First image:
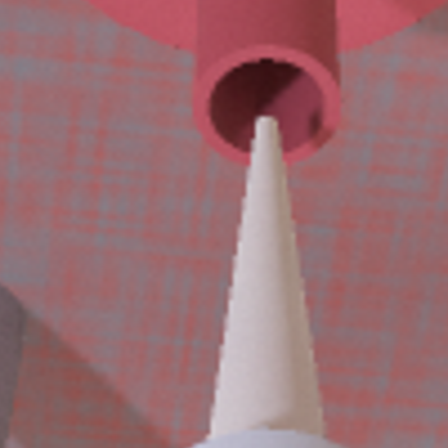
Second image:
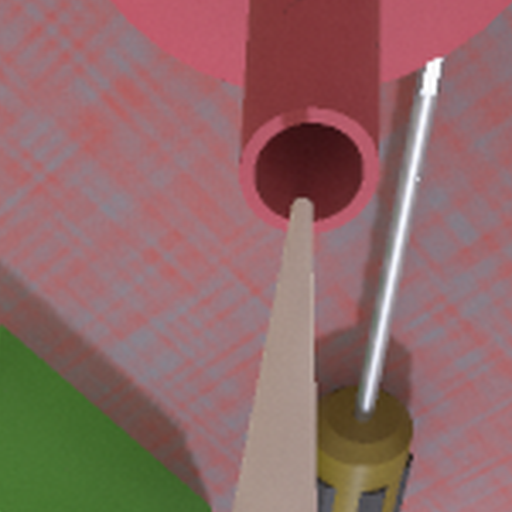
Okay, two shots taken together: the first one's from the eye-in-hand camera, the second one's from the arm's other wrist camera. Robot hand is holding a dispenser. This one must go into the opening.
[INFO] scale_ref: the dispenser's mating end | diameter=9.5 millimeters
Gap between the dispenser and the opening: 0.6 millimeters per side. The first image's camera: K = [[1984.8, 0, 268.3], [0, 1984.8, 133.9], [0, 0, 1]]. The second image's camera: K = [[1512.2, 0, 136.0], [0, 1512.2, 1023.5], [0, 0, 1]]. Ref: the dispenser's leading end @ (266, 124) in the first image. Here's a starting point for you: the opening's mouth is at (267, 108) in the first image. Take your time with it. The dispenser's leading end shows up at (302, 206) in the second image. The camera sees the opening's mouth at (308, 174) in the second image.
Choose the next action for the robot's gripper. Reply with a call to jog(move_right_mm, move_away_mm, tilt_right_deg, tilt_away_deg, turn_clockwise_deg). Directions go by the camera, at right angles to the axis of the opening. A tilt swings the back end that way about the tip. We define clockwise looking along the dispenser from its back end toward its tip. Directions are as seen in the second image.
jog(0.5, -0.6, 2, -2, 0)
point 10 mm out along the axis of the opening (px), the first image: (267, 173)
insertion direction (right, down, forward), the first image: [0.00, -0.58, 0.81]
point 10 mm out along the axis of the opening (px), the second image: (306, 248)
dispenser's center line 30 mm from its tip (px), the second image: (279, 455)
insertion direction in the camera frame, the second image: [0.07, -0.92, 0.38]
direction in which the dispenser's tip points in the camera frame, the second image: [0.10, -0.93, 0.34]
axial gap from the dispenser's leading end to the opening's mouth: 3.7 mm
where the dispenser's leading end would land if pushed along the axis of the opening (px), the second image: (303, 179)
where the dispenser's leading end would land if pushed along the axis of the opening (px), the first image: (266, 101)
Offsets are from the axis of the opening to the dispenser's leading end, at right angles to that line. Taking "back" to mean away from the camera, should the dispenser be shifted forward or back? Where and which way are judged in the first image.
back
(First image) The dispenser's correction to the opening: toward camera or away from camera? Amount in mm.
Away from camera, 0.8 mm.
